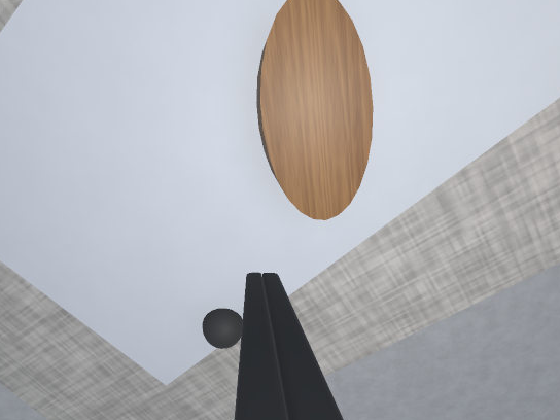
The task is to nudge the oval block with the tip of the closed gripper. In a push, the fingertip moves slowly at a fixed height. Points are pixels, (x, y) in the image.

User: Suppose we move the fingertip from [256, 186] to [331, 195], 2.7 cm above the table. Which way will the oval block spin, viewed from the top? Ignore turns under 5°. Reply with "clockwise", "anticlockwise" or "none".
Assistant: anticlockwise
